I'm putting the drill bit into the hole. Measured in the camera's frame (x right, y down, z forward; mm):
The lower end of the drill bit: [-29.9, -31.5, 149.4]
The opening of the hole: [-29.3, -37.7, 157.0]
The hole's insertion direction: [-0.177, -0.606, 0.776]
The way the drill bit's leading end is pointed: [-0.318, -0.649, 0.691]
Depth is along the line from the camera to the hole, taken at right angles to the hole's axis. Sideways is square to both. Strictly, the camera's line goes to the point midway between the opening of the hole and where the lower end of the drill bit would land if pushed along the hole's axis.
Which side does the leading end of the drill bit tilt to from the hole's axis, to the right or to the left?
left
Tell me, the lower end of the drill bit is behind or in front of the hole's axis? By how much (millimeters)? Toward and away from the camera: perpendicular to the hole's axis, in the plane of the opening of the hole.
behind, 0.4 mm
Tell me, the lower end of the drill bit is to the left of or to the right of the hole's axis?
left
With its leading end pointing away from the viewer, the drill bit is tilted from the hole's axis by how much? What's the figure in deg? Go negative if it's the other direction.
-4
